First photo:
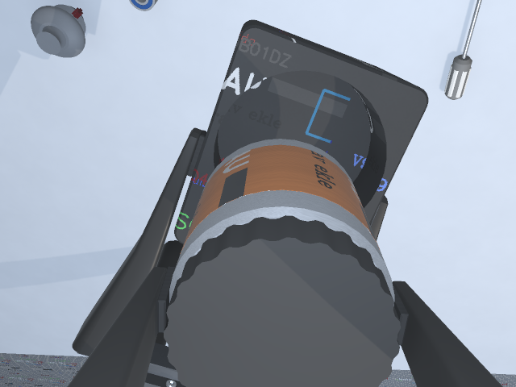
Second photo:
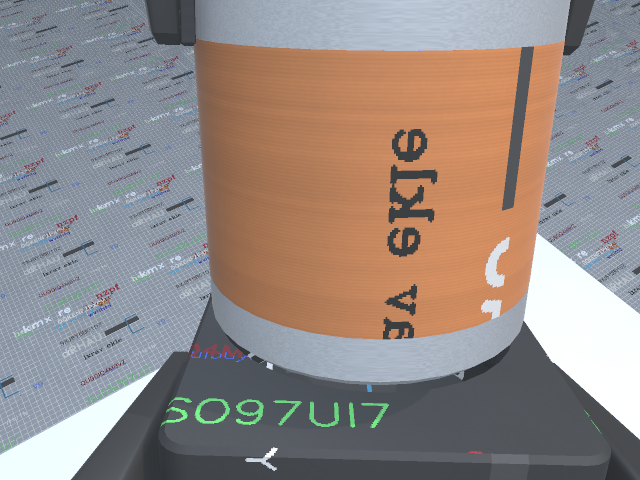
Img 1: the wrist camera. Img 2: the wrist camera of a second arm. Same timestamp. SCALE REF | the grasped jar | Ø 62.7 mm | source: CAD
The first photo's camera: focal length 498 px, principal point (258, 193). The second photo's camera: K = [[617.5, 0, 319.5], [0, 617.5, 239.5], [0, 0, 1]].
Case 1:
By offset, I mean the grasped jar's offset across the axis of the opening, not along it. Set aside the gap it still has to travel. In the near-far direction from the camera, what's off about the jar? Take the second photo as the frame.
It's too near the camera.

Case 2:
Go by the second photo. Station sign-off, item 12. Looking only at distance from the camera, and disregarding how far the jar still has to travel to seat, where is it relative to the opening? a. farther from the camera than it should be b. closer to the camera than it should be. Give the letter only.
b

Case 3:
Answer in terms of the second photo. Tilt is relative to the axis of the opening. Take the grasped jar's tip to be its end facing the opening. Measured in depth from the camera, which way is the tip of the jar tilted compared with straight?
Away from the camera

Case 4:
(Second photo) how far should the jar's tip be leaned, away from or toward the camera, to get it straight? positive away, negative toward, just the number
-3°

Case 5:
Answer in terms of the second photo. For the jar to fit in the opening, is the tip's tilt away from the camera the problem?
Yes

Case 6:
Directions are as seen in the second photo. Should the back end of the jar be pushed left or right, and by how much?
Right, 2°
